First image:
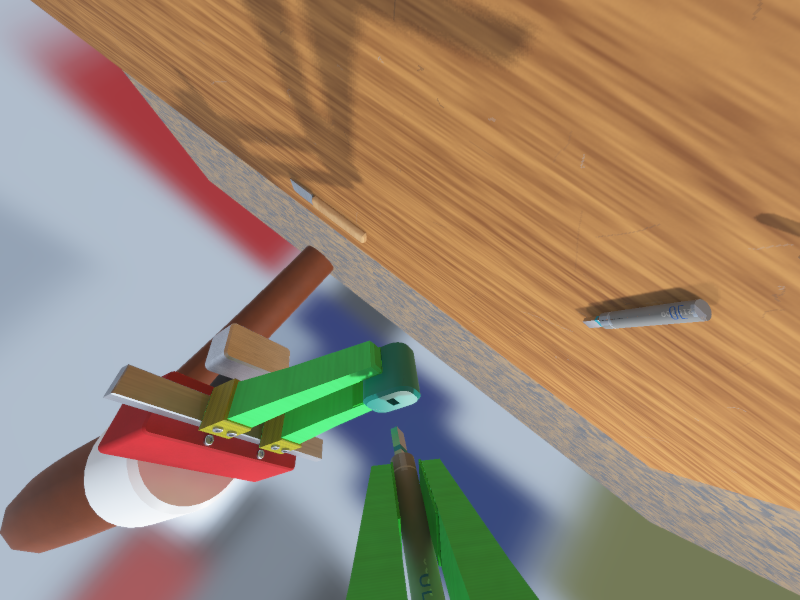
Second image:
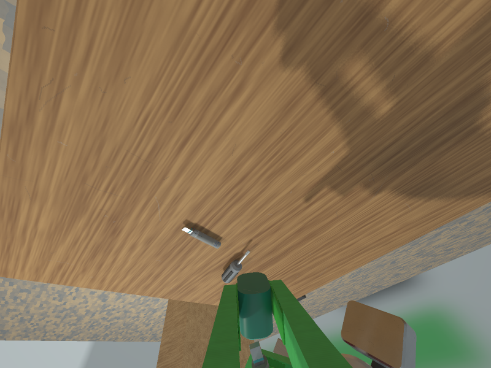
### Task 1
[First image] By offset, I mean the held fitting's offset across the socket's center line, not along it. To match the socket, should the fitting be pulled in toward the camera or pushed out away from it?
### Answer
Pulled in

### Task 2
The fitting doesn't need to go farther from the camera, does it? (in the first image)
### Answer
No, it doesn't.

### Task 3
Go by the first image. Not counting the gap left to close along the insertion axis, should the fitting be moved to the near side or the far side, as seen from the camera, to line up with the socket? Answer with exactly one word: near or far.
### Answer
near

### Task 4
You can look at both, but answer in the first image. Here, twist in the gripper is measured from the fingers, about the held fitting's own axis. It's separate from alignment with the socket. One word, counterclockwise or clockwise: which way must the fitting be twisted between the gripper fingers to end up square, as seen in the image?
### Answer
clockwise

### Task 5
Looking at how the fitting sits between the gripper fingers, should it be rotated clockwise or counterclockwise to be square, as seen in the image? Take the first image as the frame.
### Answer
Clockwise

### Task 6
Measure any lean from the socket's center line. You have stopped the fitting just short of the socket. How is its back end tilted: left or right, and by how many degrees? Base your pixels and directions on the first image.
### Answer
Right, 5°

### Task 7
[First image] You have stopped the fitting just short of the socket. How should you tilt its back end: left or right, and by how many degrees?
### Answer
Left, 5°

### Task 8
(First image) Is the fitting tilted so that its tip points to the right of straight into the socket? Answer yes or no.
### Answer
no

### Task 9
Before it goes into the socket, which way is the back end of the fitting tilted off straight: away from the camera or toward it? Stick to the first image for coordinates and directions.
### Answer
The back end is tilted 16° toward the camera.

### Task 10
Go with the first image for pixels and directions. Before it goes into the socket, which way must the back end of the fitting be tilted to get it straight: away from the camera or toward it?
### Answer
The back end must be tilted 16° away from the camera.

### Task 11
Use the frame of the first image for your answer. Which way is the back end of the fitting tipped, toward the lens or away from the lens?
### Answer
Toward the lens
